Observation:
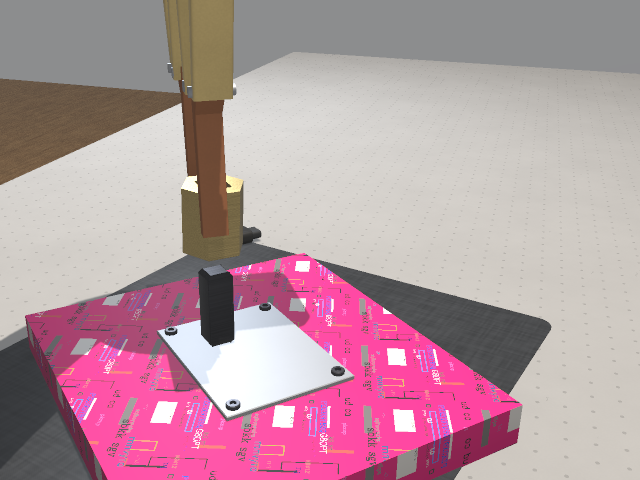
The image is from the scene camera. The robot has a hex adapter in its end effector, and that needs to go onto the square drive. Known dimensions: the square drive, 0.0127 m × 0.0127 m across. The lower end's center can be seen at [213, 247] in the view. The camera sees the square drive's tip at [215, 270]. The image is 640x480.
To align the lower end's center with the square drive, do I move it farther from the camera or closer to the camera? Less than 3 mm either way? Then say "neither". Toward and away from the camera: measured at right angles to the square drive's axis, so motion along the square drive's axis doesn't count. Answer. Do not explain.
neither
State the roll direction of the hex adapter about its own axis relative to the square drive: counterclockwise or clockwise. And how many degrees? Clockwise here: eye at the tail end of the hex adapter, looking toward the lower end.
2 degrees clockwise
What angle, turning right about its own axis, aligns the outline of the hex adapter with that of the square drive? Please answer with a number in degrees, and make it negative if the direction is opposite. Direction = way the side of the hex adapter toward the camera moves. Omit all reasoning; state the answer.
2
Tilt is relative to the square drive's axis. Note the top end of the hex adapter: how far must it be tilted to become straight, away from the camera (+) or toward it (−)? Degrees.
2°
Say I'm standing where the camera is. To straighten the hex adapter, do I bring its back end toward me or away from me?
Away
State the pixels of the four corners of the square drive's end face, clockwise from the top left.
[200, 268], [220, 263], [230, 272], [209, 276]
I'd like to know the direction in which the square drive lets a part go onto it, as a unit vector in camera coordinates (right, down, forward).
[-0.02, 0.92, 0.38]
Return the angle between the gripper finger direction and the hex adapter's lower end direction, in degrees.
5
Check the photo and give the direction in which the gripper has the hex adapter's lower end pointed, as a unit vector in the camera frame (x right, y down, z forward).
[-0.05, 0.91, 0.41]
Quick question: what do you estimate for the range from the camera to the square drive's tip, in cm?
35.3 cm
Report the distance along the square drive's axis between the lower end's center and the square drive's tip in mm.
12.0 mm
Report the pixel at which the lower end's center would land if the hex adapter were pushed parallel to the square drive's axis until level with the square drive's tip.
[214, 271]
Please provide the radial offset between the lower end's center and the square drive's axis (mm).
1.5
